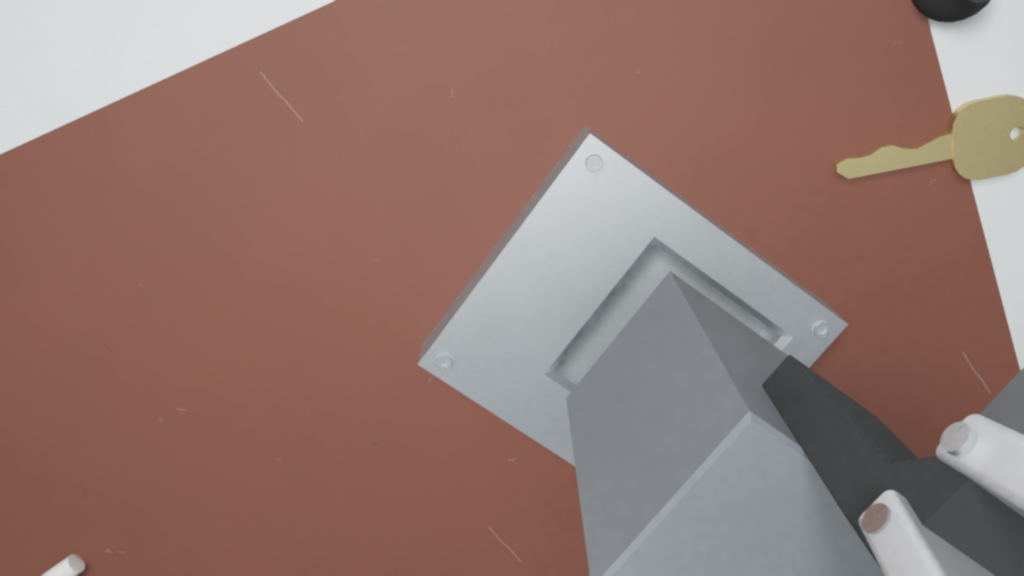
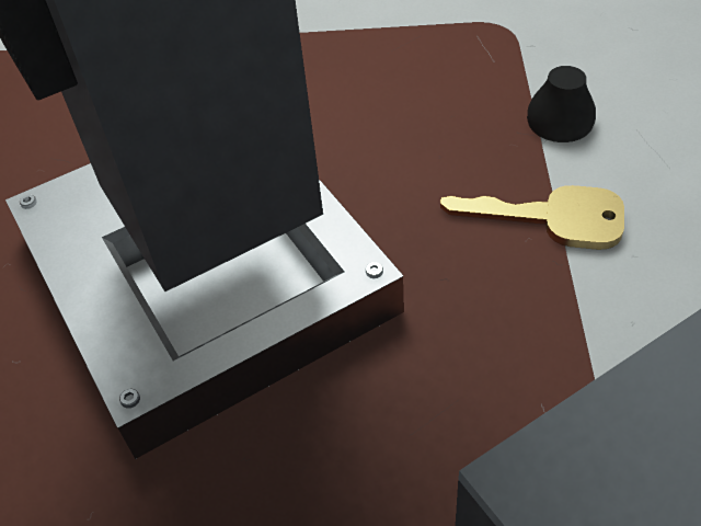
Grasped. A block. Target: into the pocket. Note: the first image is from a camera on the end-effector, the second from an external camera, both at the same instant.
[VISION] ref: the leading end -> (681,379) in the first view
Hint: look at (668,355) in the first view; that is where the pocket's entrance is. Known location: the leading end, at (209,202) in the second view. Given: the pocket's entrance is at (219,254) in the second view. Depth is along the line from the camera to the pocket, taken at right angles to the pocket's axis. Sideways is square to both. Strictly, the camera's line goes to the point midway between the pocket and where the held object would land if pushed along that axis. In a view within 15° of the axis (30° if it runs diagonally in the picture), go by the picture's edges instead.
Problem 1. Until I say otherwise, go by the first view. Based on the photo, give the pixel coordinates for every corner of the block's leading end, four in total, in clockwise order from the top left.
(669,274), (793,363), (692,476), (570,395)
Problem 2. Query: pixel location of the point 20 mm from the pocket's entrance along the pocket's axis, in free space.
(680,385)
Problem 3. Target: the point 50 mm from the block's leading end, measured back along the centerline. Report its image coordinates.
(724,478)
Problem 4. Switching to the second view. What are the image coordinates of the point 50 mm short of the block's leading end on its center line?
(164,39)
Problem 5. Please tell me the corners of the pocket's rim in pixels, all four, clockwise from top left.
(110,238), (255,171), (335,270), (177,351)
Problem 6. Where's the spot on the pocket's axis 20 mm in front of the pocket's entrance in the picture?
(205,203)
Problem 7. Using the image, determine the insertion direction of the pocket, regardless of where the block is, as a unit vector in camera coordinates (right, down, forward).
[0.06, 0.64, 0.76]
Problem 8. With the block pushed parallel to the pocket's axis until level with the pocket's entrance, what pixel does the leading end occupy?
(222,250)
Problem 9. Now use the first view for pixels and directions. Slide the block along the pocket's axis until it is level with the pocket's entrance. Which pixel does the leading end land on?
(669,351)
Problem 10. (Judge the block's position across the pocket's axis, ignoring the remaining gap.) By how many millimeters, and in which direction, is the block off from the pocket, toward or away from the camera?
1.2 mm toward the camera
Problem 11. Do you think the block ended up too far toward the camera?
Yes
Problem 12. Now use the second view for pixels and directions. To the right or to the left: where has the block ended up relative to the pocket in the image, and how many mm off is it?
To the right, 1.1 mm
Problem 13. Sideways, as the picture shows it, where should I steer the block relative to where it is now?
Further left
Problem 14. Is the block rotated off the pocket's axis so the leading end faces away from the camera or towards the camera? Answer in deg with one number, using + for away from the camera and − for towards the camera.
0
